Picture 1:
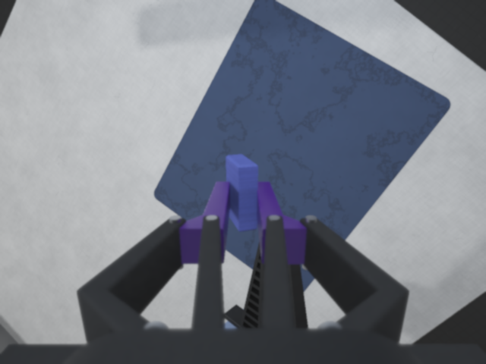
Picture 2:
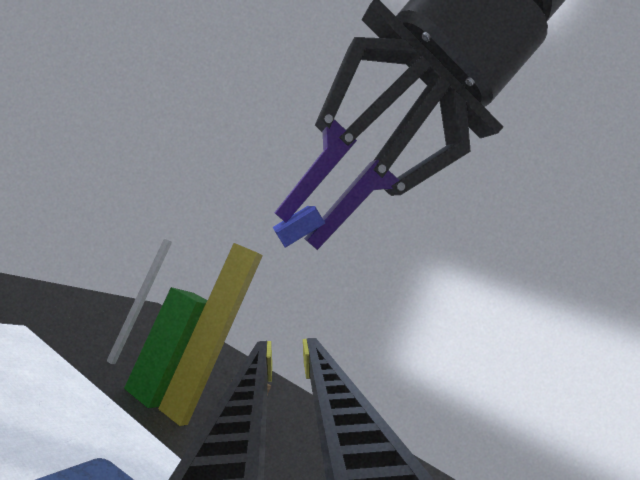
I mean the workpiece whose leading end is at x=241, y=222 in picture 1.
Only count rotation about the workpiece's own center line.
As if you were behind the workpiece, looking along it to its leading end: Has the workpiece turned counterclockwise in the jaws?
Yes
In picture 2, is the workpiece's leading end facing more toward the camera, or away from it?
Toward
